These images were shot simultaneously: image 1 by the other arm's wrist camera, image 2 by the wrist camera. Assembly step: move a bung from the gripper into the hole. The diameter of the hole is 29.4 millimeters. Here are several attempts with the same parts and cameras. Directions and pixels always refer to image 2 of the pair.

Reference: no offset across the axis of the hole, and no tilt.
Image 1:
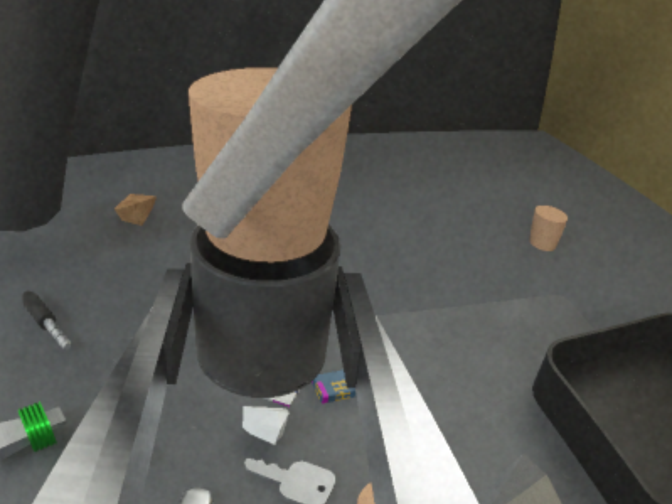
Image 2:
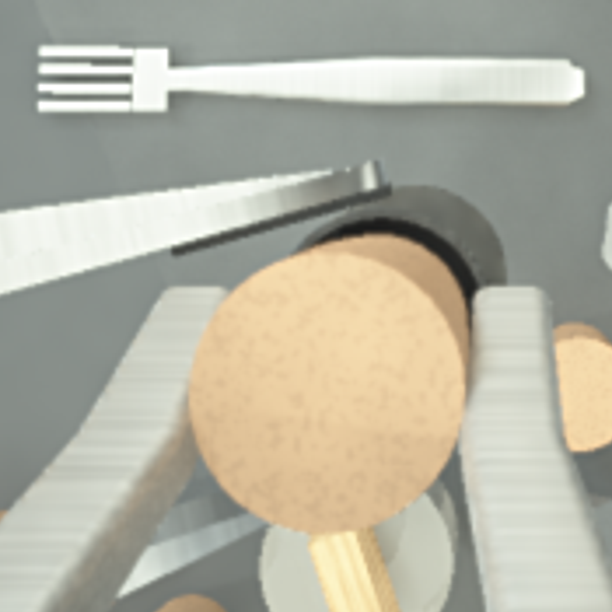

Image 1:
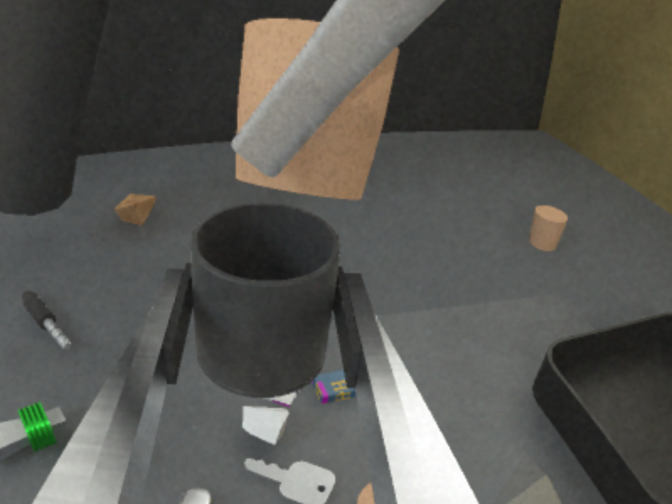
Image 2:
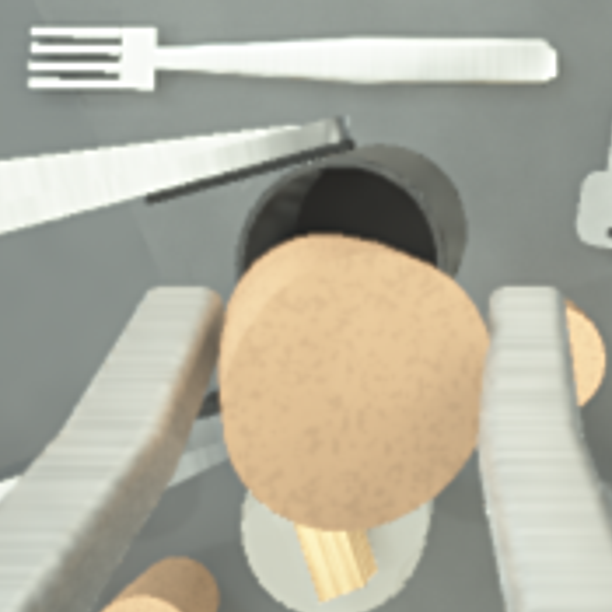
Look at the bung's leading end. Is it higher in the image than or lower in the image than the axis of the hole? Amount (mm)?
6.3 mm lower
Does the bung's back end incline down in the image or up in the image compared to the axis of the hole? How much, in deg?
1.0 degrees down
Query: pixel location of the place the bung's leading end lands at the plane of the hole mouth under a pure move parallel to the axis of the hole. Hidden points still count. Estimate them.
(339, 305)

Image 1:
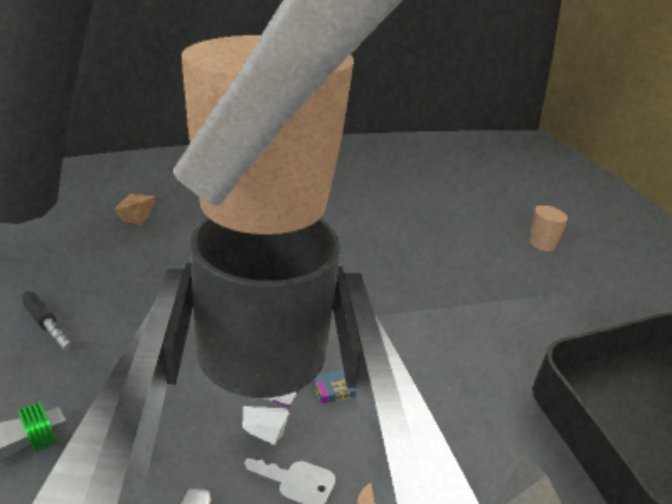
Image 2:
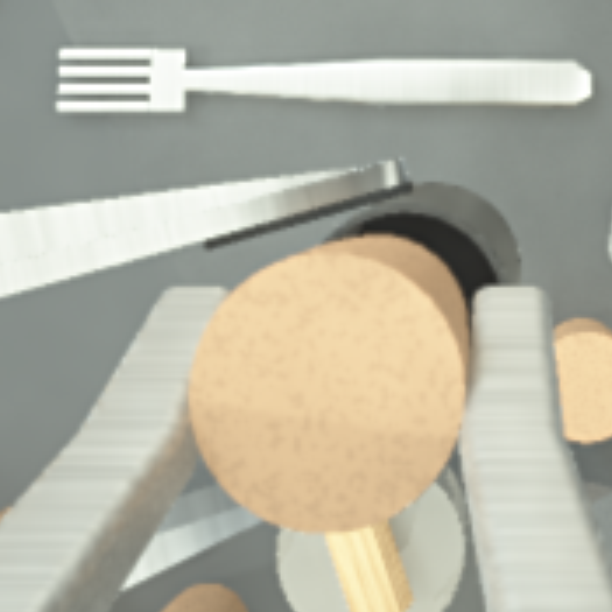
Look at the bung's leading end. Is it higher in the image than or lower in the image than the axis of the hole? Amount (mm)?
0.2 mm higher
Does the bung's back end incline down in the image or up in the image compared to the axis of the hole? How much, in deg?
0.0 degrees
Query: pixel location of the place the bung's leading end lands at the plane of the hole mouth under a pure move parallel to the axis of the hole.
(390, 310)

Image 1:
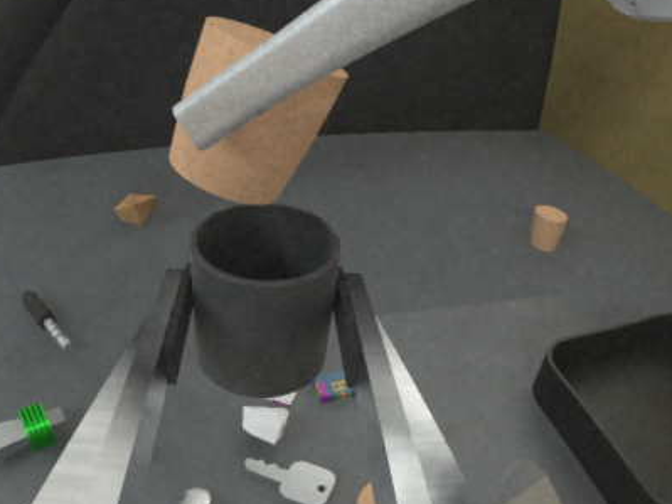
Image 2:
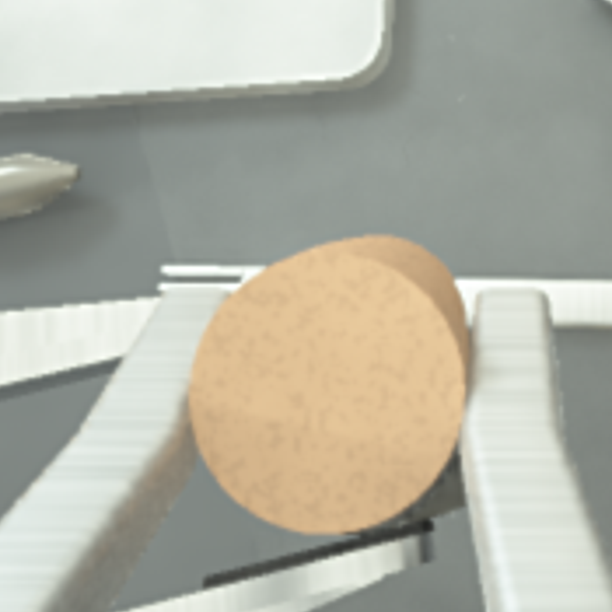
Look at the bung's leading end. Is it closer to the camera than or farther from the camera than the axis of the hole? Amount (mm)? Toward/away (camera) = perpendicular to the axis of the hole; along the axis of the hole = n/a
4.1 mm closer
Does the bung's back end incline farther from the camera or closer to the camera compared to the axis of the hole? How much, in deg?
12.6 degrees closer
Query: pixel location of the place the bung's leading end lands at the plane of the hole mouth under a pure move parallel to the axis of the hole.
(402, 334)

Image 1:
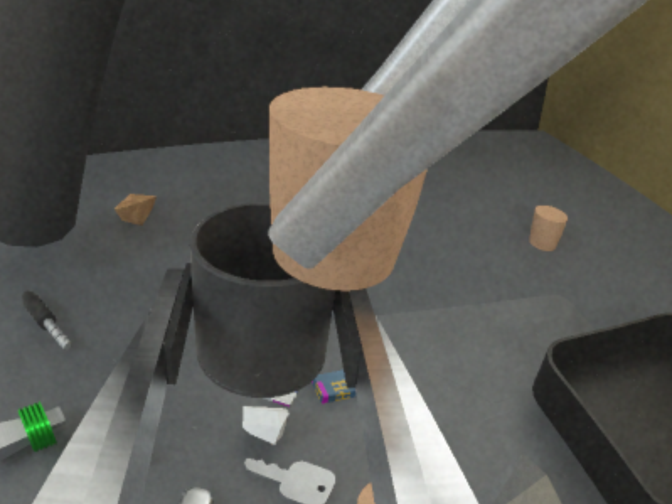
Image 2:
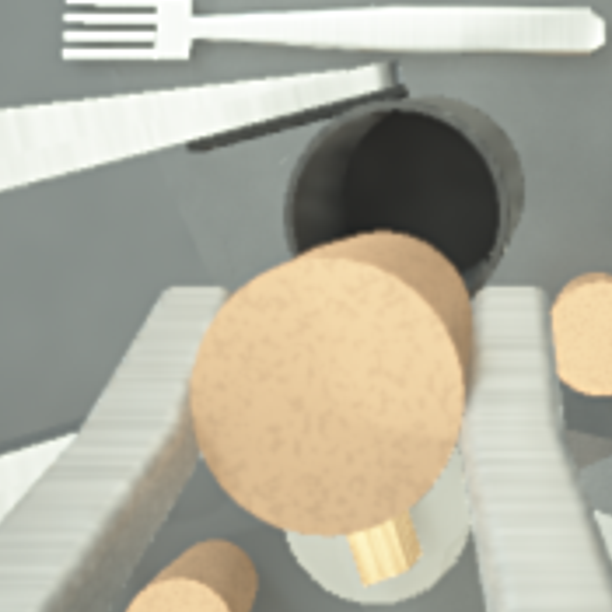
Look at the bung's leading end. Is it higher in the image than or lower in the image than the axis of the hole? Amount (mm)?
14.9 mm lower
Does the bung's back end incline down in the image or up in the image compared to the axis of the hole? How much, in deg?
1.7 degrees down
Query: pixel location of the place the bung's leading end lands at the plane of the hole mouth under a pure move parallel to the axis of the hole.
(384, 322)

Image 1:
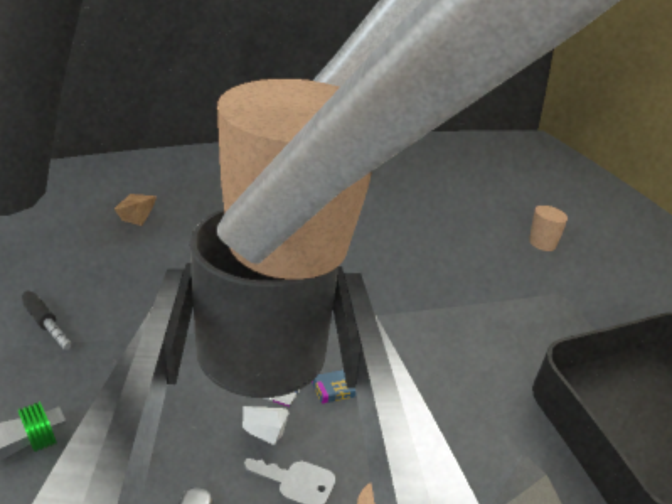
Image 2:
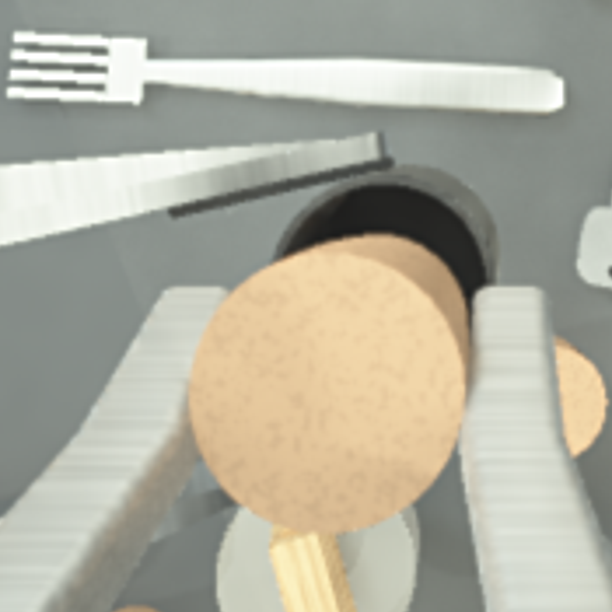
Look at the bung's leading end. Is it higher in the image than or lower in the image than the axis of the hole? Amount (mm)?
4.9 mm lower
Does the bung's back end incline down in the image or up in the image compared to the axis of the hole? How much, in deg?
2.3 degrees down
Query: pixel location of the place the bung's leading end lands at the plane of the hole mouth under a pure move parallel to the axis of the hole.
(377, 325)
